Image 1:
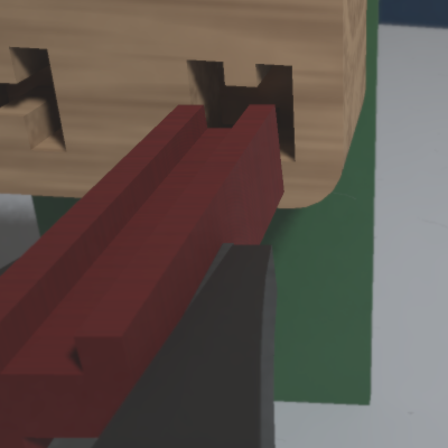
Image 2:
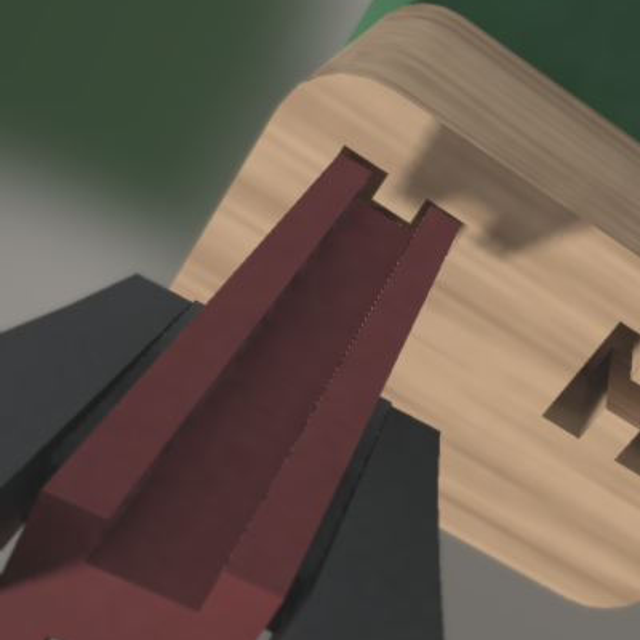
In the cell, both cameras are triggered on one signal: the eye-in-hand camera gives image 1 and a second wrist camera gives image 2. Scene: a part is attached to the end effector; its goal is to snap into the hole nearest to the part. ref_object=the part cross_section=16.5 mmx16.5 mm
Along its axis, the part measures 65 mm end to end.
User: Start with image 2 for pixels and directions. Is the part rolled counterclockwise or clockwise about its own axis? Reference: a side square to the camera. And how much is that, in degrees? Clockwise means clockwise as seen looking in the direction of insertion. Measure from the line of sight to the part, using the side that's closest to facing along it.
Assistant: Counterclockwise, 2°

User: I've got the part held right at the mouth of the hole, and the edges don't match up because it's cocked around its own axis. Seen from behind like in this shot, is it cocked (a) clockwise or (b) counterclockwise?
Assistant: b

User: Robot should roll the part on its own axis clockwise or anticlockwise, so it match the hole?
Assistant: clockwise

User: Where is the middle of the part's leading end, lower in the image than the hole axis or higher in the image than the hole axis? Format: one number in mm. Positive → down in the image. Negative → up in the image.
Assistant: -3

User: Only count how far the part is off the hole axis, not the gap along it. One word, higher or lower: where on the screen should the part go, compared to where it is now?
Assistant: lower

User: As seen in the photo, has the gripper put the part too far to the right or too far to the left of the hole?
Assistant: It has put it too far to the right.
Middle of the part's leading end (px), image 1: (232,149)
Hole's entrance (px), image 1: (242,112)
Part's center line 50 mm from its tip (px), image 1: (115,316)
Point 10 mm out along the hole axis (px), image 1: (228,132)
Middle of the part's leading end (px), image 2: (371,240)
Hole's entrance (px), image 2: (372,238)
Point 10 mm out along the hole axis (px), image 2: (350,271)
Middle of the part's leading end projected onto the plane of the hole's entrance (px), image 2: (387,216)
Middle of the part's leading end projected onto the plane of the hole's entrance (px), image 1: (244,133)
